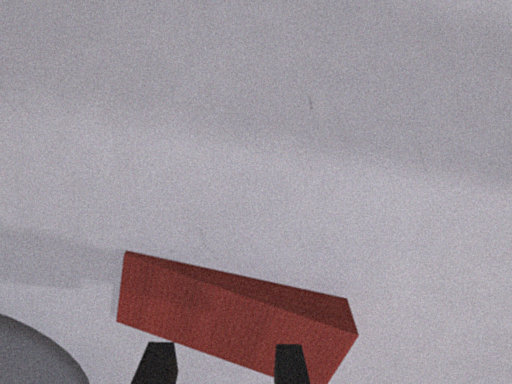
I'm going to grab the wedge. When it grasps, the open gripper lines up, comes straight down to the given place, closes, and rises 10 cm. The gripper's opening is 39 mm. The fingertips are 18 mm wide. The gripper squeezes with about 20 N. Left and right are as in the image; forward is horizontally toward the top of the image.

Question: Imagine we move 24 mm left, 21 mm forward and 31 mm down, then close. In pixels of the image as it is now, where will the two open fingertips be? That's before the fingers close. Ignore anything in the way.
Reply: (132, 264) and (219, 266)

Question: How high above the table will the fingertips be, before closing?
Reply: 6 mm

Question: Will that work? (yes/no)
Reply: no

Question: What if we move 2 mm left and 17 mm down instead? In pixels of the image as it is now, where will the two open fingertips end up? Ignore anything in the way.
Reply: (179, 321) and (267, 323)

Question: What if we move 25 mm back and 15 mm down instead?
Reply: (189, 361) and (271, 363)
